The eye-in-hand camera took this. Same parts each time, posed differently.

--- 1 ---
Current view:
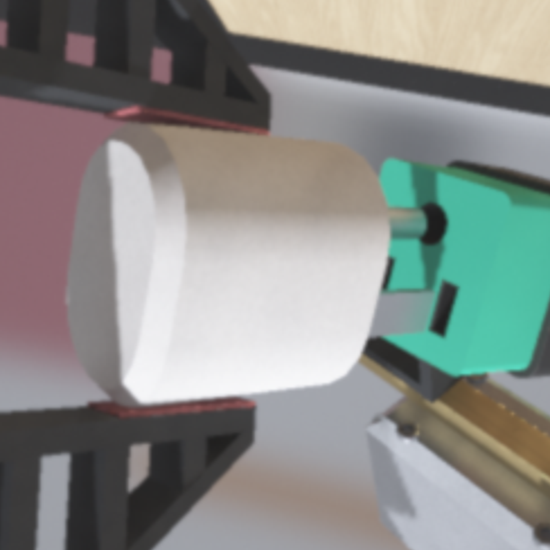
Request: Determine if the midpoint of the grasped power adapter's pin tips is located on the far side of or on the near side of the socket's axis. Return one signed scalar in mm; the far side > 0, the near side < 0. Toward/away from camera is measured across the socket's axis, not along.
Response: 0.4

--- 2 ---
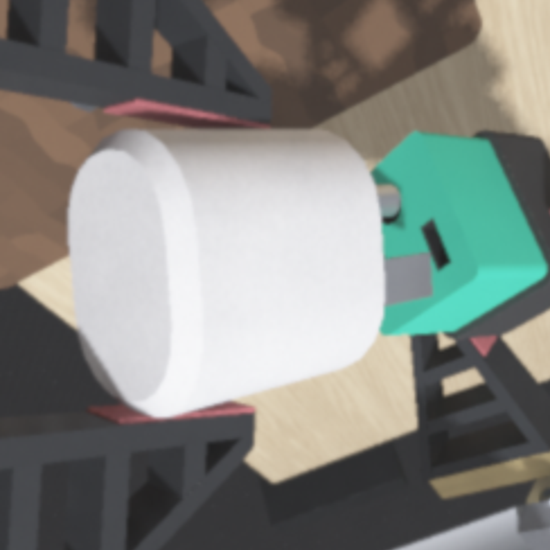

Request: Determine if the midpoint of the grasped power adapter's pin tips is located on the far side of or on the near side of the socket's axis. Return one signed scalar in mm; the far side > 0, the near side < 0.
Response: -8.7

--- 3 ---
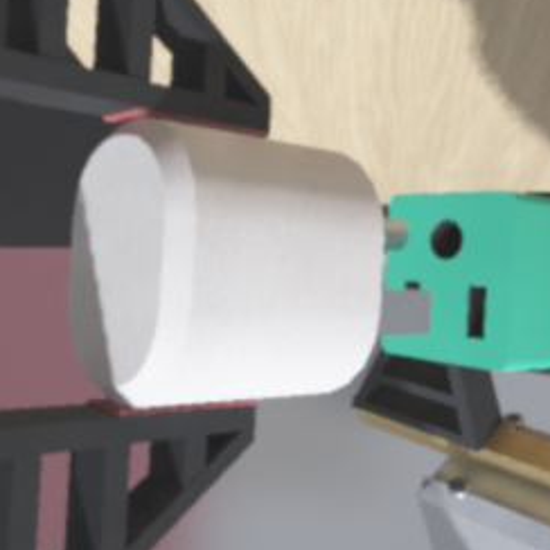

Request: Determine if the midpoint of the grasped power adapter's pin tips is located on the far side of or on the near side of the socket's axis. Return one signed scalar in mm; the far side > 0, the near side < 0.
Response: 0.0
